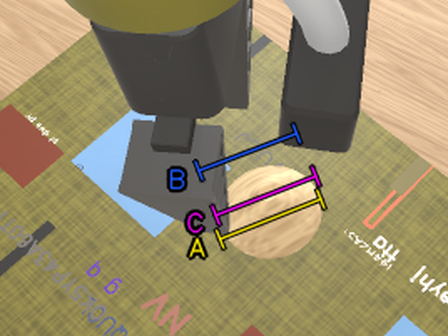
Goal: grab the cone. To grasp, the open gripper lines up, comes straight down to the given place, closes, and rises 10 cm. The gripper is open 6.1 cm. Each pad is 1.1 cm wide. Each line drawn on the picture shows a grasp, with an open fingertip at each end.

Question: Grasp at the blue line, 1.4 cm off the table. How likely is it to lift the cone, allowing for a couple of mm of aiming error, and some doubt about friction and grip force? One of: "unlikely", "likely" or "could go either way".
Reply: unlikely
